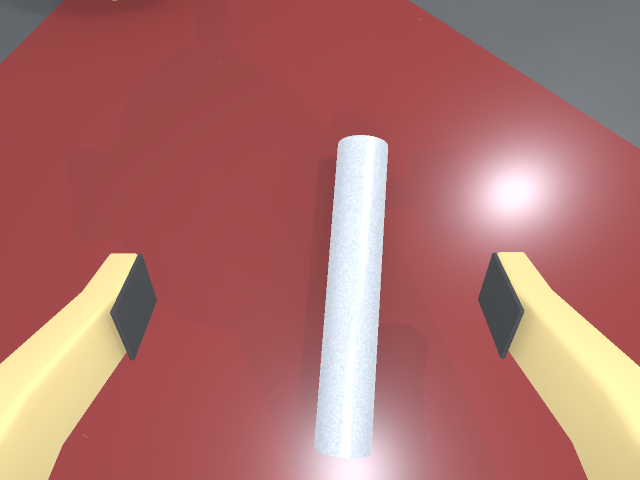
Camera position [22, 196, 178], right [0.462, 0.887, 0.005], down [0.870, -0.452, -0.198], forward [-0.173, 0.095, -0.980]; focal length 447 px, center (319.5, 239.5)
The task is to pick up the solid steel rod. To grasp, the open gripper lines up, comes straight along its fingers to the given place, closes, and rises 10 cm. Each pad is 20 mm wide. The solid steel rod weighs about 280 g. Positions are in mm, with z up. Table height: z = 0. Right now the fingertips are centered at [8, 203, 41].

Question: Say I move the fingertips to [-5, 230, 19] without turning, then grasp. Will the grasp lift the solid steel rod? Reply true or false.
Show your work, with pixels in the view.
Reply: Open fingertips: [224, 220] and [505, 219]
Their height above the table: 19 mm
Way in: clear.
The fingers overlap it by 13 mm from their tips.
Width at the pads: 19 mm
Once gripped, the pads press on it about 15° from head-on.
Weight: about 280 g
Center of mass: [353, 287]
The pads can hold that.
Answer: true

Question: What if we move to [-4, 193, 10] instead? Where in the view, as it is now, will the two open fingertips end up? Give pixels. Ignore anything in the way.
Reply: [143, 271] and [415, 270]

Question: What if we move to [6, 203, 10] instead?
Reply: [178, 283] and [452, 282]

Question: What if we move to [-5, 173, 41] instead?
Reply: [43, 286] and [380, 285]
